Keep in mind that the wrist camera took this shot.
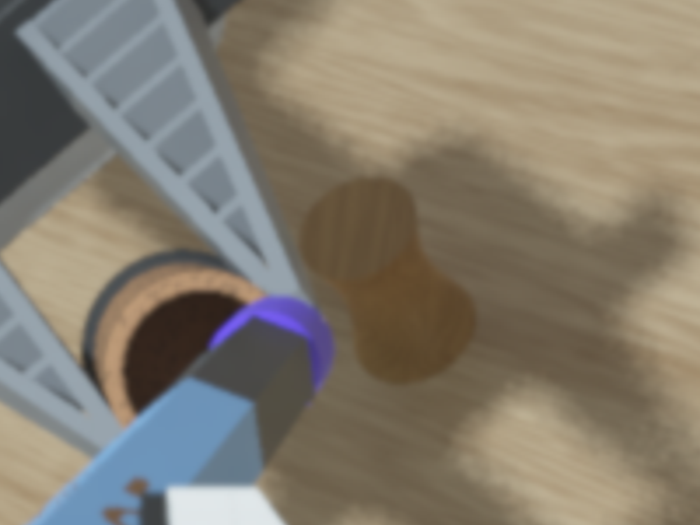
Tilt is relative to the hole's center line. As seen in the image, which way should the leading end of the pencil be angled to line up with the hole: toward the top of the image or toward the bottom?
bottom
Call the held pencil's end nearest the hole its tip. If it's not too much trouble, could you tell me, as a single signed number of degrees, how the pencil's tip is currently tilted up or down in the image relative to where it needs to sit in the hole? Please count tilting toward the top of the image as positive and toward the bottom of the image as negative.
+5°
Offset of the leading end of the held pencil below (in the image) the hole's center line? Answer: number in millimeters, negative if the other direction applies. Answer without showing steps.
-3.9
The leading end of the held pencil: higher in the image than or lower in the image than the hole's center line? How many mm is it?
Higher, 3.9 mm
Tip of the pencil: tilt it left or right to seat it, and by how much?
Left by 13°
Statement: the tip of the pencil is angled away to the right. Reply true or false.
true
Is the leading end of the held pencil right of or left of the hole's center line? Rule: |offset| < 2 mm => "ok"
Right
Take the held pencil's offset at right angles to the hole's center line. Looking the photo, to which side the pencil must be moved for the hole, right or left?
Left
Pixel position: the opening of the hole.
(203, 371)
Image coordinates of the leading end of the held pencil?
(280, 348)
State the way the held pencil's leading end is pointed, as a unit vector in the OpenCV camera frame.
[0.22, -0.28, 0.93]
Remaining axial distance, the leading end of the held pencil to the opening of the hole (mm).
Hard to tell when looking along the axis: about 19 to 43 mm. A side view would settle it.
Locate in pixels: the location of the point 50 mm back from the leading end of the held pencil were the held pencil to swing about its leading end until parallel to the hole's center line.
(367, 396)
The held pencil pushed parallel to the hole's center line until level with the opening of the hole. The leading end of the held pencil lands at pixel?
(248, 330)
